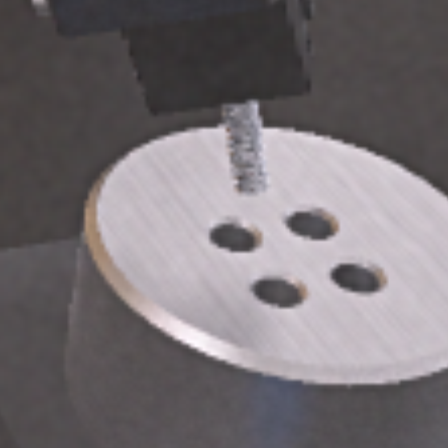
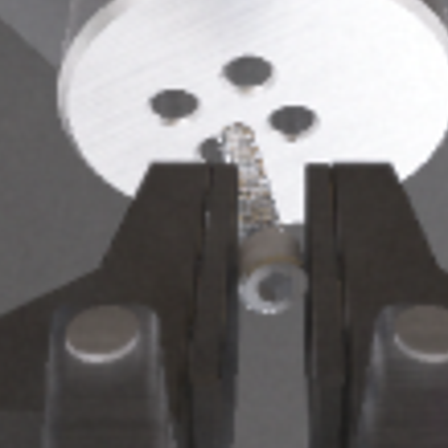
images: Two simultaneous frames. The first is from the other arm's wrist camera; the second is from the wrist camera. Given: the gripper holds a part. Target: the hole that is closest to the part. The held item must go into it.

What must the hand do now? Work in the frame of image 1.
Tilt the part's rear end 17° to the right and 7° toward the viewer, pivoting on its tip. Shift the part 1.0 mm to the left and 1.4 mm away from the viewer. Then push it straight in.
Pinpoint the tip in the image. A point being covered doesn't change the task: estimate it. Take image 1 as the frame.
[252, 188]
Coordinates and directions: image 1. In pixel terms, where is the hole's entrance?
[233, 234]
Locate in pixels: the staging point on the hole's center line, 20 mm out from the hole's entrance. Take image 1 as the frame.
[260, 87]
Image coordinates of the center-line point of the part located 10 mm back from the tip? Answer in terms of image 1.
[239, 106]
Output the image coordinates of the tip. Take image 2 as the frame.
[236, 136]
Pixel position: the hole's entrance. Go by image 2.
[248, 75]
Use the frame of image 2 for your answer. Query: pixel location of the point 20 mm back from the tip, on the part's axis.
[270, 267]
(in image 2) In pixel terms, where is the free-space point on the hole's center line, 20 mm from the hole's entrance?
[253, 232]
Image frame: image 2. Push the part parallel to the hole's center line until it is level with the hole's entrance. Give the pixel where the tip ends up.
[234, 82]
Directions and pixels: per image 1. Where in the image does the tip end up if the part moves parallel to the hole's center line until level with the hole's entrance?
[241, 243]
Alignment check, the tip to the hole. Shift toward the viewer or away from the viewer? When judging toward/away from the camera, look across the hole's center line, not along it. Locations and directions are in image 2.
Toward
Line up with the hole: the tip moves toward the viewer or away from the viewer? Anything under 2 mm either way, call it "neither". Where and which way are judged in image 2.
neither
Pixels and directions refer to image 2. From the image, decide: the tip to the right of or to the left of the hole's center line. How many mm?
Left, 1.5 mm
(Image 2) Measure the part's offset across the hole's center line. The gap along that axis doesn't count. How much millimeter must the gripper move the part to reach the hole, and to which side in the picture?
1.5 mm to the right
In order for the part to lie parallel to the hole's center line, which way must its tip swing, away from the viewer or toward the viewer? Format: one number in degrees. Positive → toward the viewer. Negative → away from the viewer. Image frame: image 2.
16
